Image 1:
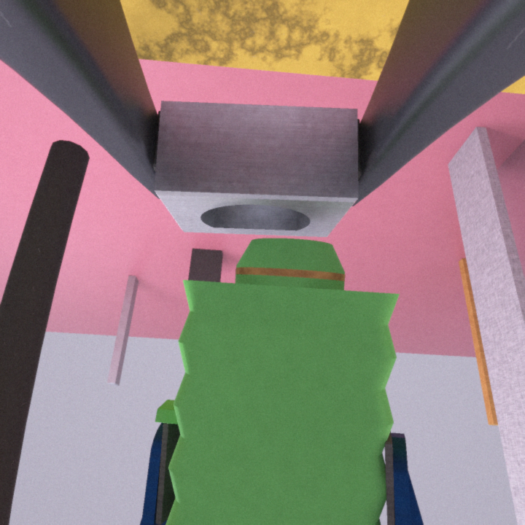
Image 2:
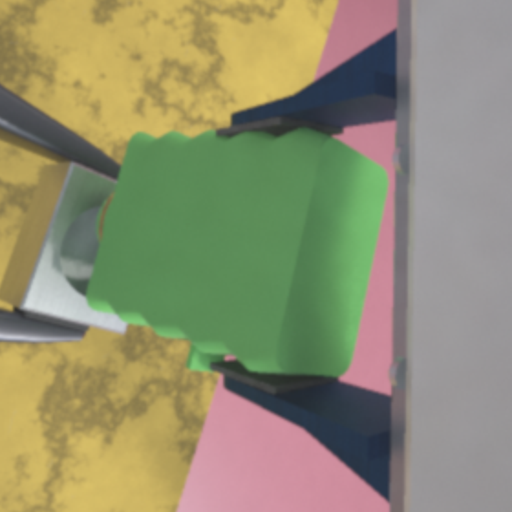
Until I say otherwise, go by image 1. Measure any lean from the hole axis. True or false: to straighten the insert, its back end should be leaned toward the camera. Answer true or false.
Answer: true
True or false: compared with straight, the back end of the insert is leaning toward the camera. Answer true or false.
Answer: false
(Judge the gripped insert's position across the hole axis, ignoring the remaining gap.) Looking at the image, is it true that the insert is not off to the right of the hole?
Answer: No
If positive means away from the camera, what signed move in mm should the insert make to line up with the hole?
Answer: -2 mm
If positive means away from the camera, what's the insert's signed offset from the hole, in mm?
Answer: +2 mm
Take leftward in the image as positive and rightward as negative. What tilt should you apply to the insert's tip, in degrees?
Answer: 2°
